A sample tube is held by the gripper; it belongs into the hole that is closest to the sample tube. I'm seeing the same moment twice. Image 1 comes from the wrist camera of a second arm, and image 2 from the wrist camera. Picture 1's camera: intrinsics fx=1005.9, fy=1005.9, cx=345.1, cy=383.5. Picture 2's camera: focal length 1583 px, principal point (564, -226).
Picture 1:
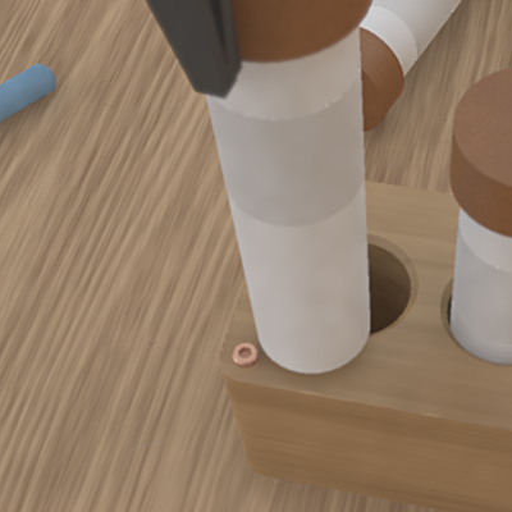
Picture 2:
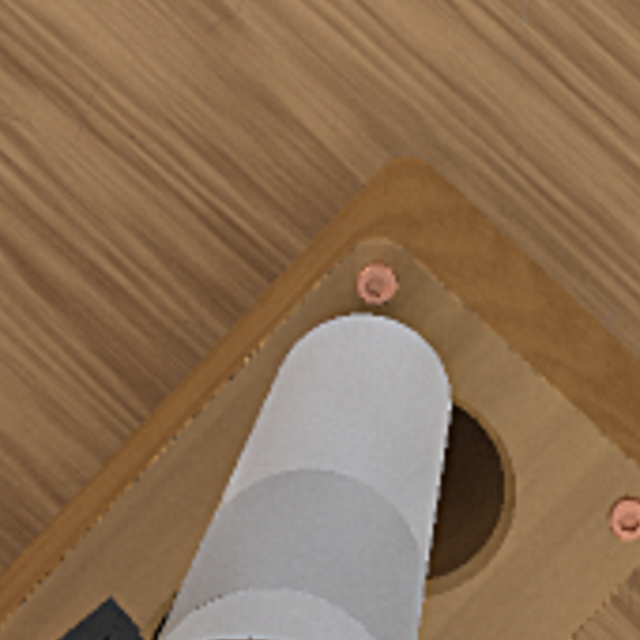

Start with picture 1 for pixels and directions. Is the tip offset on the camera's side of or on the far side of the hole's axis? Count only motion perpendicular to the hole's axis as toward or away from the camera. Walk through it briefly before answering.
Picture 1: tip at (314, 327), hole at (352, 284)
Picture 2: tip at (362, 400), hole at (410, 492)
Let g be the gap along the axis, d the offset away from picture 1's camera, and s the offset to the right in picture 1
s ≈ -8.6 mm
In picture 1 it looks -8.1 mm out along the axis: 0.59 g + 0.81 d + 0.03 s = -8.1
In picture 2 it looks -8.0 mm across the axis (right is positive): 0.97 d - 0.26 s = -8.0
Solving: g = 1.2 mm, d = -10.6 mm
Answer: camera's side
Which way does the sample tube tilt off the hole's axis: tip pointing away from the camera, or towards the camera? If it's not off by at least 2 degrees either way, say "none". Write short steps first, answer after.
Tip at (314, 327)
50 mm back along its center line: (291, 151)
If it were straight, that would be at (291, 151)
The difference has a component of 0.4 px towards the camera
At about 4.76 px/mm, that's 0.4 / 4.76 = 0.1 mm
Its tail end leans asin(0.1 / 50) = 0° that way
Answer: none
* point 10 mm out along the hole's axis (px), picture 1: (350, 254)
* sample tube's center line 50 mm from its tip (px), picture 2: (302, 608)
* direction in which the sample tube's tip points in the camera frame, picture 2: [-0.01, 0.00, 1.00]
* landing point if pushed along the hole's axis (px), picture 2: (363, 396)
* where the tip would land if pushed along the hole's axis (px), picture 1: (314, 330)
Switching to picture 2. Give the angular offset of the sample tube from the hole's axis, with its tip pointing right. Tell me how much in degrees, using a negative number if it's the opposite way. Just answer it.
0
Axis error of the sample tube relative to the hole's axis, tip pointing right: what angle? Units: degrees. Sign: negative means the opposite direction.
0
